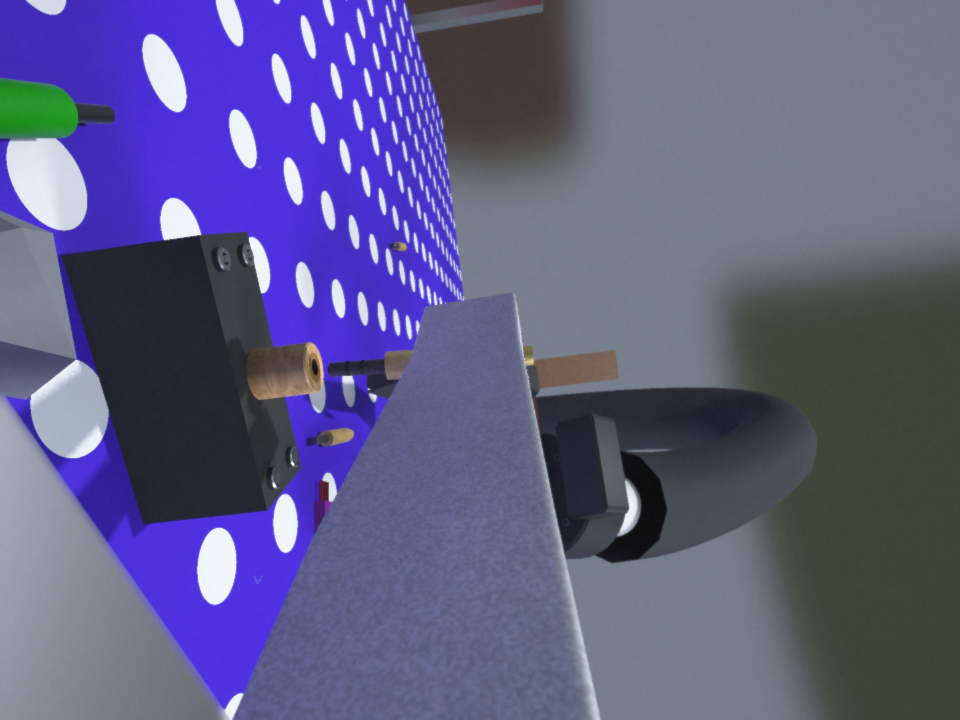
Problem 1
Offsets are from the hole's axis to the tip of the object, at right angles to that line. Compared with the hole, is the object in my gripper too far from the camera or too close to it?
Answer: It's too far from the camera.

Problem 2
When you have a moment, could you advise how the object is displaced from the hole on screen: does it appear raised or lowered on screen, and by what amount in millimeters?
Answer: Lowered, 1.0 mm

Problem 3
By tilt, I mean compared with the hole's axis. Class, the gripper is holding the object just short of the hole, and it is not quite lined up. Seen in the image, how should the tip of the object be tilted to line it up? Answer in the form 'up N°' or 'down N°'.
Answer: down 3°

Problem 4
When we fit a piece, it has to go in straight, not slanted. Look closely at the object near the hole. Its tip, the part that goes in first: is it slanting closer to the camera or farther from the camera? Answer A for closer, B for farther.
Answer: A
